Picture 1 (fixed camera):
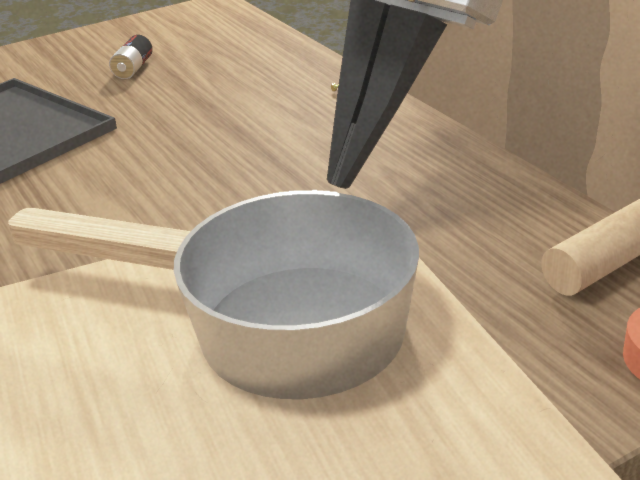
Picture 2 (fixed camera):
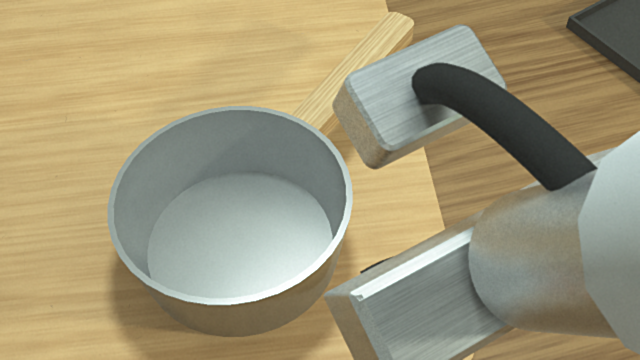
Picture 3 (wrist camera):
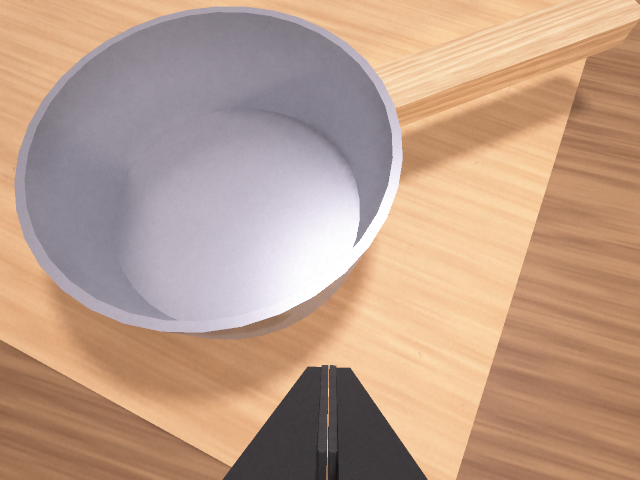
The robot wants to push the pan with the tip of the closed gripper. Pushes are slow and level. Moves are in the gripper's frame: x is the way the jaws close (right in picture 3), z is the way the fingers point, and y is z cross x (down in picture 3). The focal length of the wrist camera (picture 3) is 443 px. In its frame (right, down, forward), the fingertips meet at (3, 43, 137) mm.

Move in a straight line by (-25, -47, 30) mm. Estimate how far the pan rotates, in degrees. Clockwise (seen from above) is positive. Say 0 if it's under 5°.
0

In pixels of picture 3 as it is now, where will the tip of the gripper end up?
(262, 216)

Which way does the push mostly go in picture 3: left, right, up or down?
up

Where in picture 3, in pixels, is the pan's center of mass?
(247, 182)

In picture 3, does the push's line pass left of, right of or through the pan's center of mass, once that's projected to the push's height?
Through it

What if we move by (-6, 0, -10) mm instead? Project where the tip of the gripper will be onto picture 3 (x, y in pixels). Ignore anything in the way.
(308, 395)

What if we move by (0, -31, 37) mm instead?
(330, 257)

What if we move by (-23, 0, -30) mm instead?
(231, 433)

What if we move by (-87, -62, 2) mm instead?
(36, 172)

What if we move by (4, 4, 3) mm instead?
(340, 387)

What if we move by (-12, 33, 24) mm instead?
(296, 430)
